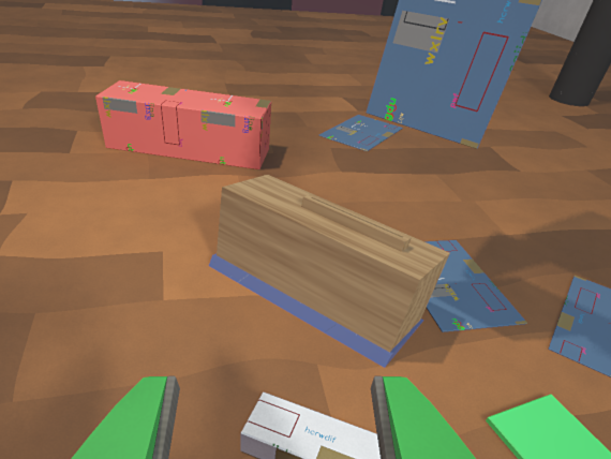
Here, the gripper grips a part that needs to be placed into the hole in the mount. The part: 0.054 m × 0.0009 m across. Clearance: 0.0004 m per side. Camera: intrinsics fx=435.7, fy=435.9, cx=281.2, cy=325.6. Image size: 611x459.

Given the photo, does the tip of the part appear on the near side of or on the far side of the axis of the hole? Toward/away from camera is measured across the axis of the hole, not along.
Near side

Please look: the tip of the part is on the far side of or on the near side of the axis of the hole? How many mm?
Near side, 7 mm

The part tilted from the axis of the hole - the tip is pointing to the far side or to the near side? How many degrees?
Near side, 5.2 degrees

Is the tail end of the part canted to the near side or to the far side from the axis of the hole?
Far side

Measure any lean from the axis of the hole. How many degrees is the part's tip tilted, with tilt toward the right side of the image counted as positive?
-1.8°

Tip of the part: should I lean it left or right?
Right.

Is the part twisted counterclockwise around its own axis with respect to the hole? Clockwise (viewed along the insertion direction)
No

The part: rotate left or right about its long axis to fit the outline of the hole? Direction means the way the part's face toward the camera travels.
Right

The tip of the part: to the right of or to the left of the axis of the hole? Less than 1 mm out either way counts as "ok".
Right

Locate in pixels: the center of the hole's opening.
(354, 216)

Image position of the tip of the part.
(417, 129)

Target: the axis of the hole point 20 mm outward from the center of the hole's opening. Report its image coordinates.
(365, 177)

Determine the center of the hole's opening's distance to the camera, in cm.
23.3 cm

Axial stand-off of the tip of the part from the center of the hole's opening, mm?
47 mm
